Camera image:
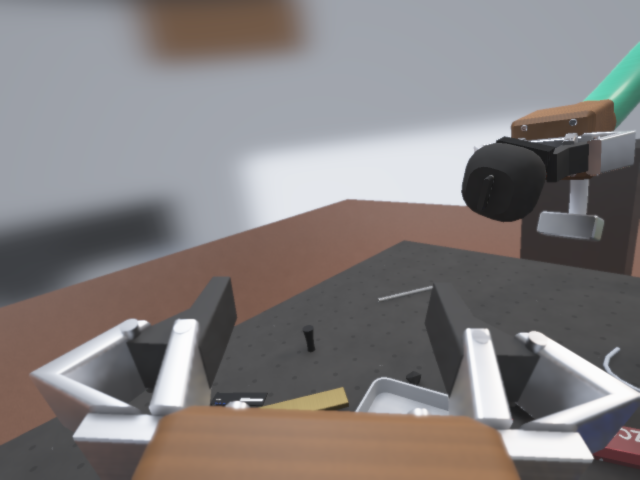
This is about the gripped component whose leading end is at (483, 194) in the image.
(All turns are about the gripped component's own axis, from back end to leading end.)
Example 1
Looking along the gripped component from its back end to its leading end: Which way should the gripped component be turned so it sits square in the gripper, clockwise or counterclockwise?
Clockwise

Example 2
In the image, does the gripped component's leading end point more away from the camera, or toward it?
Toward
